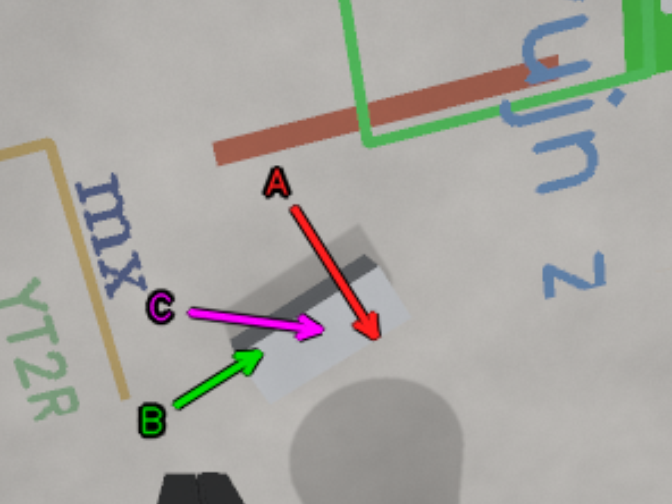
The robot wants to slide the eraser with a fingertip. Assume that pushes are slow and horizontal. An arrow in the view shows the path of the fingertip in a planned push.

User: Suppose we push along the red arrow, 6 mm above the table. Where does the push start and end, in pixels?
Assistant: From [294, 209] to [374, 335]

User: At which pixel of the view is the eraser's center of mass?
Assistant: [317, 329]

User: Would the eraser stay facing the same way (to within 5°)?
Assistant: No
